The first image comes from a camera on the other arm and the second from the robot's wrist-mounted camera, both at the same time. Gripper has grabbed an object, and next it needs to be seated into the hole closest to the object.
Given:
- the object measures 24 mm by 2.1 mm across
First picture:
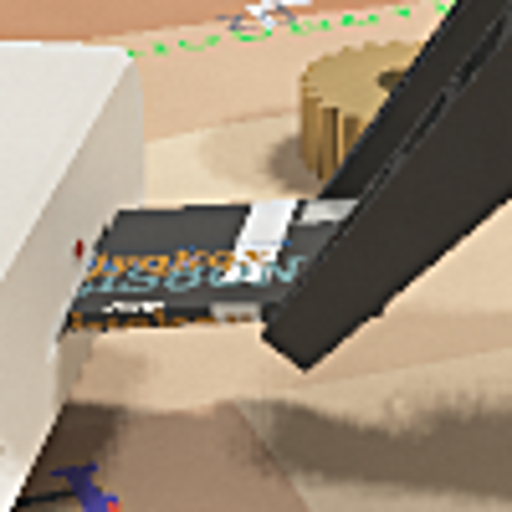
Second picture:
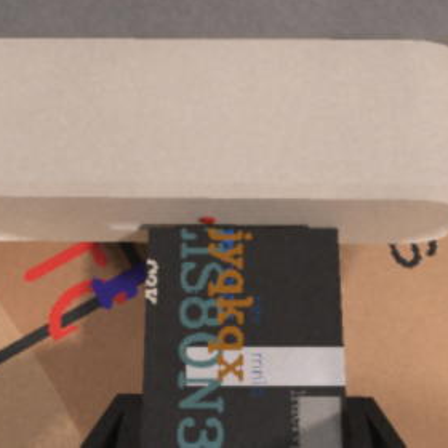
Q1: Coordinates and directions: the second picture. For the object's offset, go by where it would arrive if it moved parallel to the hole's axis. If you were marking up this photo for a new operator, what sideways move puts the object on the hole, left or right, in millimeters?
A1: Left, 4.4 mm
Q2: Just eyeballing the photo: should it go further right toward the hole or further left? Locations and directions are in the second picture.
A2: It should go further left.
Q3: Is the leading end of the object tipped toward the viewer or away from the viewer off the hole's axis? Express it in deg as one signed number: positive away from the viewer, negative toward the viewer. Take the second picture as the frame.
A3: 7
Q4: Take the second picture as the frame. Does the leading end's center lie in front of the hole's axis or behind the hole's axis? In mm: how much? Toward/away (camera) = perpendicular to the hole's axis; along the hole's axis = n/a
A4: In front, 0.3 mm
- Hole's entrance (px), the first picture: (79, 289)
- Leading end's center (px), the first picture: (93, 268)
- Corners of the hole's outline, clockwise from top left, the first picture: (106, 225), (107, 247), (50, 357), (49, 334)
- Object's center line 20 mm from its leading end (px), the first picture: (281, 258)
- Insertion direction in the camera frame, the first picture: [-0.99, -0.08, 0.15]
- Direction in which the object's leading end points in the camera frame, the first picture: [-0.98, 0.03, 0.20]
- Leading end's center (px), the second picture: (242, 230)
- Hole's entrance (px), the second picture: (208, 227)
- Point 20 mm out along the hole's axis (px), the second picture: (205, 390)
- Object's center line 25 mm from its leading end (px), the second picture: (244, 433)
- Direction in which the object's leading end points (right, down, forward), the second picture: [0.01, -0.86, 0.51]
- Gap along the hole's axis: 0.4 mm
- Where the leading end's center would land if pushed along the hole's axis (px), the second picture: (242, 227)
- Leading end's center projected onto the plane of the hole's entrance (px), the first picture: (89, 268)
